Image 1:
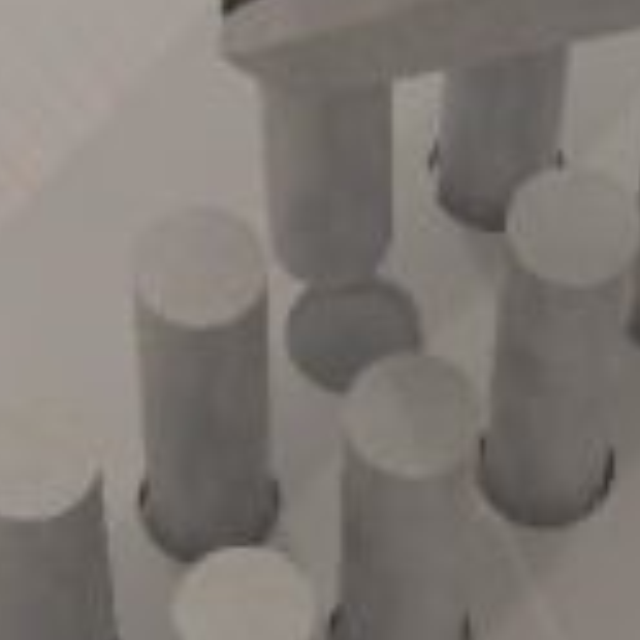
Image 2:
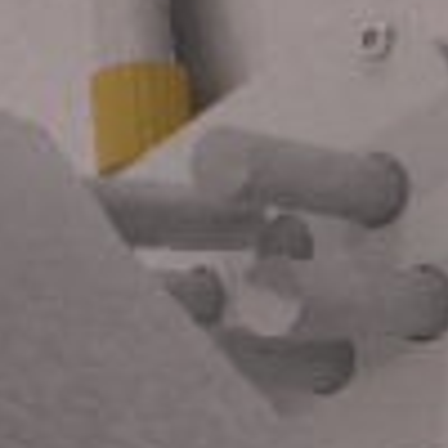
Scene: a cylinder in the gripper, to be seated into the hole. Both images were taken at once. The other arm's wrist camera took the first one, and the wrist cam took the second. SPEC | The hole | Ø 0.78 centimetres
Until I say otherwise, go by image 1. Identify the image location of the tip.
(330, 232)
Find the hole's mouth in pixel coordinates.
(355, 333)
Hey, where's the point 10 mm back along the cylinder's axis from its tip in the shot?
(327, 150)
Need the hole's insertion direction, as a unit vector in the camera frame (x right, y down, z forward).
[-0.02, 0.39, 0.92]
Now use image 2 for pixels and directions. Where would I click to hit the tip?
(241, 219)
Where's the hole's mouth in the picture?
(284, 248)
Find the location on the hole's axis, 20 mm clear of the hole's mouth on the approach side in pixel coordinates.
(167, 236)
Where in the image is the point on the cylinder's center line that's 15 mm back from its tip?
(143, 214)
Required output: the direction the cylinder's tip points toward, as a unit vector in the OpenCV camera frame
[0.79, 0.13, 0.60]
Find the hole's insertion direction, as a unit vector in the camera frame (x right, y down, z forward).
[0.76, 0.18, 0.62]
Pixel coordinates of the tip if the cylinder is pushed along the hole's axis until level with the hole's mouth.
(282, 224)
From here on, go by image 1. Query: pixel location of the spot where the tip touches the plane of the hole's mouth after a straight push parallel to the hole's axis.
(328, 297)
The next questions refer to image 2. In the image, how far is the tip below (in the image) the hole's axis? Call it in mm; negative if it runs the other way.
-3
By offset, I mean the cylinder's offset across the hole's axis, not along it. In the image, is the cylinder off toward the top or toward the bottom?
Top
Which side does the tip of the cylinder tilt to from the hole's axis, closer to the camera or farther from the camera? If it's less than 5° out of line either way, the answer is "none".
none
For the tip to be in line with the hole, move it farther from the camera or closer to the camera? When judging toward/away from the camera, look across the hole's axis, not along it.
closer
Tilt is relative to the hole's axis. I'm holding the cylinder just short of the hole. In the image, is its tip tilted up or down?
Up
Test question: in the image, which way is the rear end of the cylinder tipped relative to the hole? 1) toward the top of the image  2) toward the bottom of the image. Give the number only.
2
